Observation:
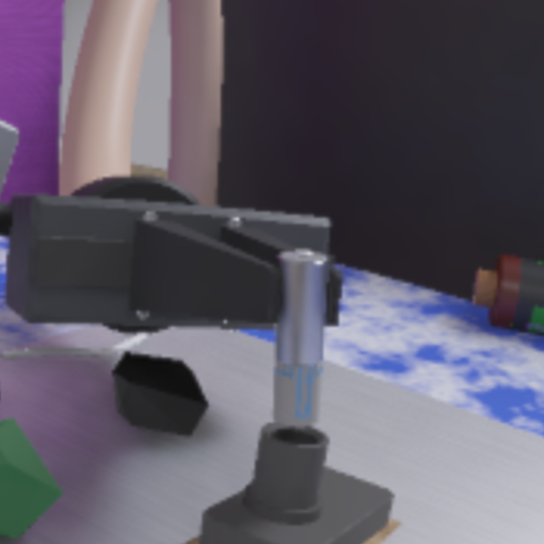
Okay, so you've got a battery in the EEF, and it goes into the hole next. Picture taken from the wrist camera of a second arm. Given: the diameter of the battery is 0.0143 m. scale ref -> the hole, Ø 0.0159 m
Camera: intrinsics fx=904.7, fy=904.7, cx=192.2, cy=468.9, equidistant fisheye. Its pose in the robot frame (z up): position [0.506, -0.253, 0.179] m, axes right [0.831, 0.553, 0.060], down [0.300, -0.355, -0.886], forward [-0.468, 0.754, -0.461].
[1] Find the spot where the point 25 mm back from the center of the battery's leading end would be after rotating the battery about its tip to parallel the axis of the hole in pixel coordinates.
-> (309, 338)

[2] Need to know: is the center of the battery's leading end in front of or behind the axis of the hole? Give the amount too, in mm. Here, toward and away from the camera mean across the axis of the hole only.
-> Can't tell exactly from this view: probably between 9.0 mm in front and 3.0 mm behind. A closer look or another angle would help.

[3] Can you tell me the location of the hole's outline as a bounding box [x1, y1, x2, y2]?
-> [270, 424, 320, 442]

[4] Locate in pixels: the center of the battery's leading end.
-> (296, 418)

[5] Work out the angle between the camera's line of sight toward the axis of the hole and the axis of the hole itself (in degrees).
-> 71

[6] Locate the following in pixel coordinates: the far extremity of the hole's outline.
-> (296, 425)

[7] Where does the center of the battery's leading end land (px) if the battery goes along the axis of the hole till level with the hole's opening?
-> (292, 440)

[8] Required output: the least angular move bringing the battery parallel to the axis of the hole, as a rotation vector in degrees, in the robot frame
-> [-7, 4, 0]

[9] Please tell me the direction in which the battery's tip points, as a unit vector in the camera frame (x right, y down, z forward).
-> [0.00, 0.90, 0.44]

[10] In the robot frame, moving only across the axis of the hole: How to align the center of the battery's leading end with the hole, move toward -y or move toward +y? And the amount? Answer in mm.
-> 6.8 mm +y

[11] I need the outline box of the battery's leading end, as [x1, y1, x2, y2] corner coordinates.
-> [272, 409, 319, 427]

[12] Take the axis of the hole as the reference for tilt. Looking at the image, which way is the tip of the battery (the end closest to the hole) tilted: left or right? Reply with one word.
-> right

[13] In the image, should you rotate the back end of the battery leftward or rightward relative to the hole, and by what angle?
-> Rightward, 6°

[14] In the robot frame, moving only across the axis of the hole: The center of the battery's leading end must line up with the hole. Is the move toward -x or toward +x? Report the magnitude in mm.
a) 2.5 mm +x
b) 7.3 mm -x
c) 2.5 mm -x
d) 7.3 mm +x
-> c

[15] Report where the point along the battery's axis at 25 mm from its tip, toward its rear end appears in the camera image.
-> (299, 339)

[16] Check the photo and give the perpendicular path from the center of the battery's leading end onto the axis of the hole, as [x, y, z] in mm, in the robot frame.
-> [-2.5, 6.8, -0.7]

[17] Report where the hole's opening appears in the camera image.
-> (295, 433)
